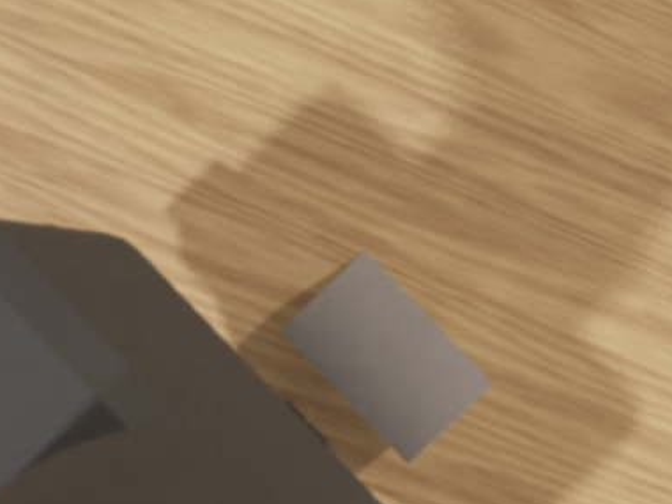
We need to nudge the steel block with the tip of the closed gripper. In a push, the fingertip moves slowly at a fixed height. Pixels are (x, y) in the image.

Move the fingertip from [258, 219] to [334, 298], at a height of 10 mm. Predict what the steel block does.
It slides along with almost no turn.
